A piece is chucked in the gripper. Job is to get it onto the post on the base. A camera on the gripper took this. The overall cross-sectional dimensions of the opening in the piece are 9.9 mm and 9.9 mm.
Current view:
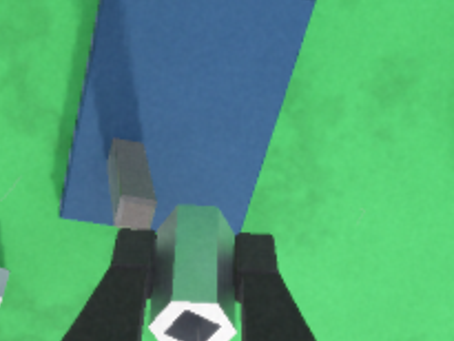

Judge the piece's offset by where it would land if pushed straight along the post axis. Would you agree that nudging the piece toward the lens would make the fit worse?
No
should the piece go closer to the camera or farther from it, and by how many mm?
closer to the camera, 6 mm
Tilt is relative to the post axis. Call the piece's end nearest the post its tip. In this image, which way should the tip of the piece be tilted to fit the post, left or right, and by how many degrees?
Left, 11.3 degrees
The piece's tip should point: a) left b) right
a
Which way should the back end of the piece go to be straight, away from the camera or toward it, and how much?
Toward the camera, 8.0 degrees.
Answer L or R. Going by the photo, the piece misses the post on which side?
R
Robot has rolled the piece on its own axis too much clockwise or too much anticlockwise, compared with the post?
clockwise
